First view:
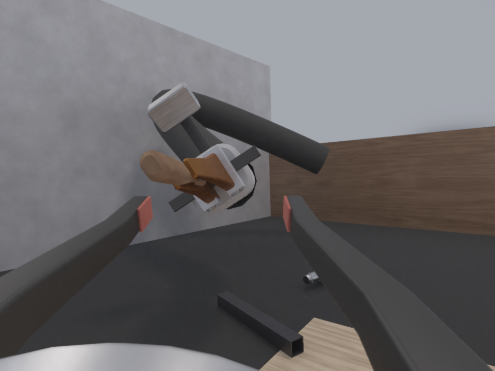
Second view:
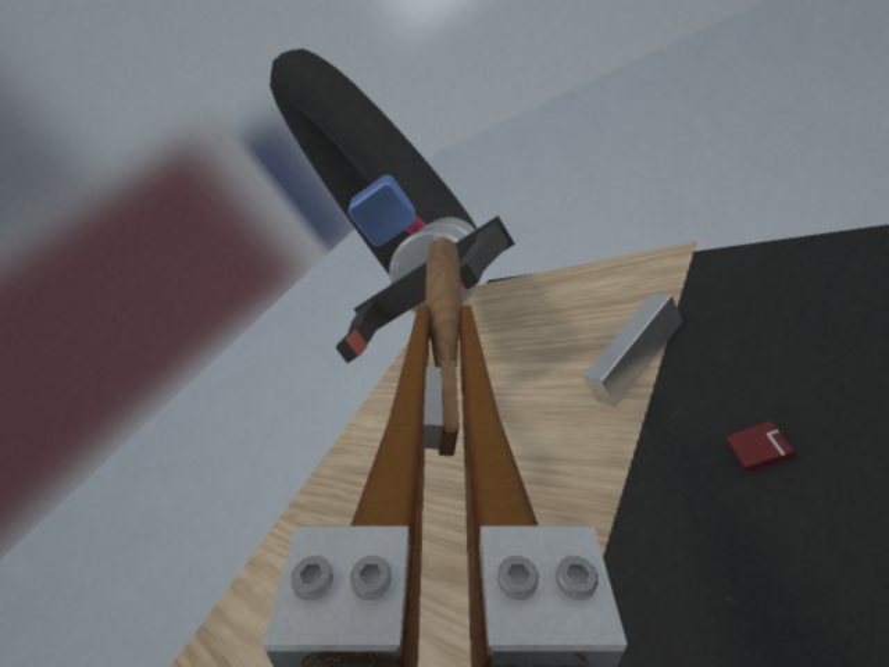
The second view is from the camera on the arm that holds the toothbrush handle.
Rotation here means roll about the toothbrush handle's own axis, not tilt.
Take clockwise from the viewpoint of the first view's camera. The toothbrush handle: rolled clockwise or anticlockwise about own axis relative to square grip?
anticlockwise
